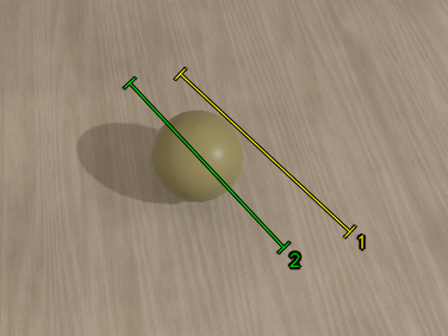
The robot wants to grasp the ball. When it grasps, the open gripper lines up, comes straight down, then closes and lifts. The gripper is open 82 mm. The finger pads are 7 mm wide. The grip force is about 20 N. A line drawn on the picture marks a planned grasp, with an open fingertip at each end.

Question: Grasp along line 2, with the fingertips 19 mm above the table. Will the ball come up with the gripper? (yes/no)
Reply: yes
